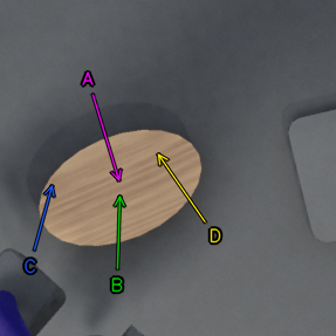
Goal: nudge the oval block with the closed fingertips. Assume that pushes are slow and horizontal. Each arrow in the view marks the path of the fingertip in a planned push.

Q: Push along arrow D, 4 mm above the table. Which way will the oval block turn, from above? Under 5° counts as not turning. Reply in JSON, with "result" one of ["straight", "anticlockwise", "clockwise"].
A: {"result": "anticlockwise"}
